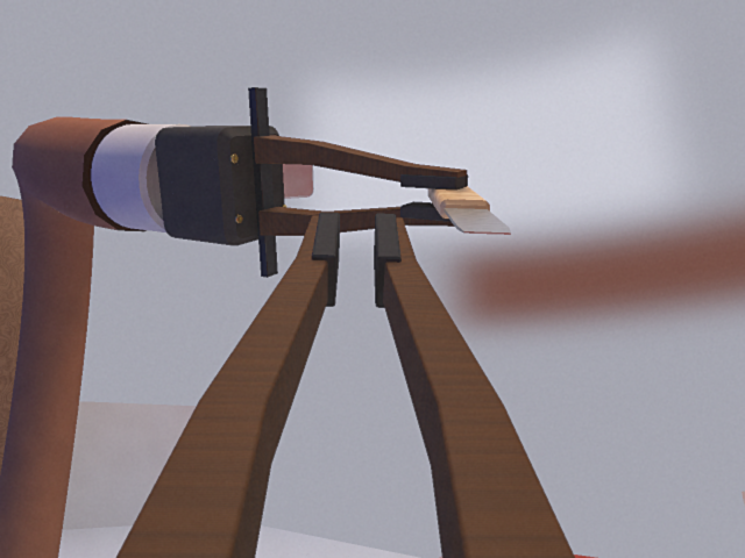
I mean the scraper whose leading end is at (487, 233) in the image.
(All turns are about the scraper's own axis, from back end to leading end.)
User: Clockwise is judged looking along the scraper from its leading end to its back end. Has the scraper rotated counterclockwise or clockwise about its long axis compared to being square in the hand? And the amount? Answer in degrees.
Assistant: 3° clockwise
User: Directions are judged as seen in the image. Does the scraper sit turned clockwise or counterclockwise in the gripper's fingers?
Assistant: clockwise
